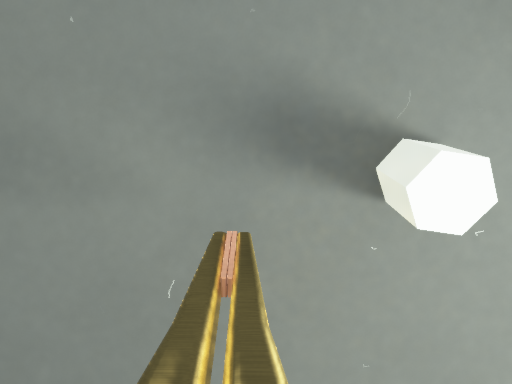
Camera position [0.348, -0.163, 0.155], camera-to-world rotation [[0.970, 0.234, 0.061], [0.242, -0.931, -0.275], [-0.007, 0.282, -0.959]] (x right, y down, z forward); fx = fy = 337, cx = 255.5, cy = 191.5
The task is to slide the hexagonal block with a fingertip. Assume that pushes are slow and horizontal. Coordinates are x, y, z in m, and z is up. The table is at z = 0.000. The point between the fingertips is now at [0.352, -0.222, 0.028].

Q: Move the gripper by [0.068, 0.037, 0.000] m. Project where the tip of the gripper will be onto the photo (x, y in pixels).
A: [422, 194]

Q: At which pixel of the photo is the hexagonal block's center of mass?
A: [430, 182]

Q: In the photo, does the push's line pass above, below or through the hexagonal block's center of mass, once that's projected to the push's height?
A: Through it

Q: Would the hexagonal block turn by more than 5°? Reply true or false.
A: false

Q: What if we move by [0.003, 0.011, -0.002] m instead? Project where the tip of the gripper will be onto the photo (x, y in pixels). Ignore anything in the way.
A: [246, 214]

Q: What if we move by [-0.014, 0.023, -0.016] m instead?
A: [216, 169]

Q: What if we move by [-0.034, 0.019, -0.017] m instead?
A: [169, 166]
